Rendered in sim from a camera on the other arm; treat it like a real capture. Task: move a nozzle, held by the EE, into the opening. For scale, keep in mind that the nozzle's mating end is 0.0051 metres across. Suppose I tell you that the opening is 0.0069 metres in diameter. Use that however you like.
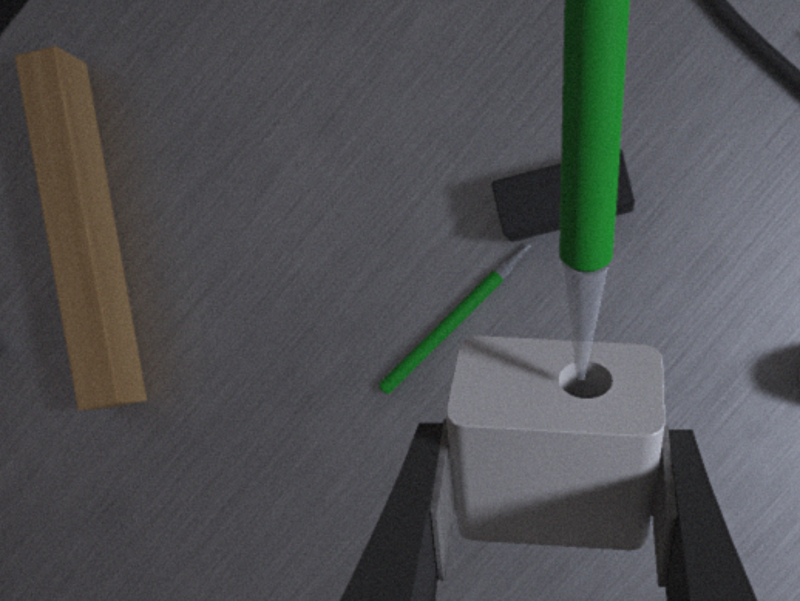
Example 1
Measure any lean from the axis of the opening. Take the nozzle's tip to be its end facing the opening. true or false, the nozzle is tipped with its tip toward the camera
true

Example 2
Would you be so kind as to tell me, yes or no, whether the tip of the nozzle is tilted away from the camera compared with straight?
No

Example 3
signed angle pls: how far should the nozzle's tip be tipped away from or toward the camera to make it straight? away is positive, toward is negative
+2.3°

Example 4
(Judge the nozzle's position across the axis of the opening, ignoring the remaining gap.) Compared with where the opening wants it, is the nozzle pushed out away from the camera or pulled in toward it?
Pulled in

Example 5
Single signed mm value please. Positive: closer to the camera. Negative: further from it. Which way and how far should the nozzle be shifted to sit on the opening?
-2

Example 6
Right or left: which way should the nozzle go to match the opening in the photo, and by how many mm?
Right, 1 mm

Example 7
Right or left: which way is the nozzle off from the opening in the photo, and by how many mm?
Left, 1 mm
